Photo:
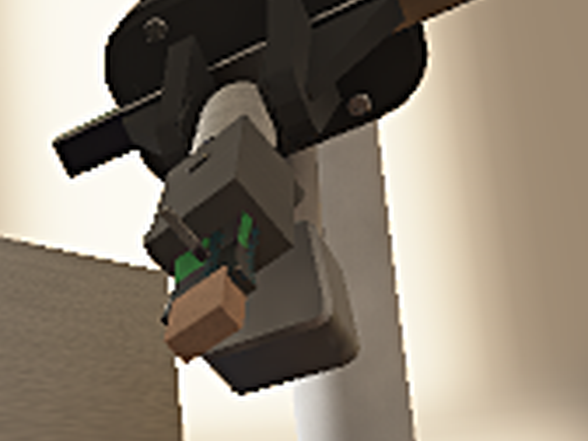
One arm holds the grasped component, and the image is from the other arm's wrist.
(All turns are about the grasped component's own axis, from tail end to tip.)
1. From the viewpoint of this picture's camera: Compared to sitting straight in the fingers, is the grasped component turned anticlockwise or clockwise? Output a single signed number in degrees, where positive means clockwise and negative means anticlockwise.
-15
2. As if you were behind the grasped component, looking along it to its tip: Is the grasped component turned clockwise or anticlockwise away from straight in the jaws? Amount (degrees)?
clockwise, 15°
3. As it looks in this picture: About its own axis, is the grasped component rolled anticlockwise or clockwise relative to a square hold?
anticlockwise
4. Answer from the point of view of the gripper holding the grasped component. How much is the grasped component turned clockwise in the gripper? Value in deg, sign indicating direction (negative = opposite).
15
